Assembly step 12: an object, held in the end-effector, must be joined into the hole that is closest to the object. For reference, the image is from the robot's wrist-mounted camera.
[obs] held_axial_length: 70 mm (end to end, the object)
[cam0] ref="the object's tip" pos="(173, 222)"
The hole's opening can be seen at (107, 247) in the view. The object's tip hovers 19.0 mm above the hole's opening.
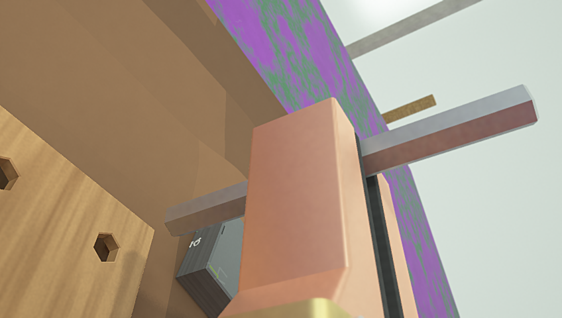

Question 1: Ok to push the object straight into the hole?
No. Roll the object 7° clockwise, as seen from its rear end. Then slide it straight in.
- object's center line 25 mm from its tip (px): (276, 188)
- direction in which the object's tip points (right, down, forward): [-0.89, 0.32, 0.34]
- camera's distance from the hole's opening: 10.6 cm
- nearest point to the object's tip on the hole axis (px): (173, 222)
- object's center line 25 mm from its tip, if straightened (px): (275, 184)
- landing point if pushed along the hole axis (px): (107, 247)
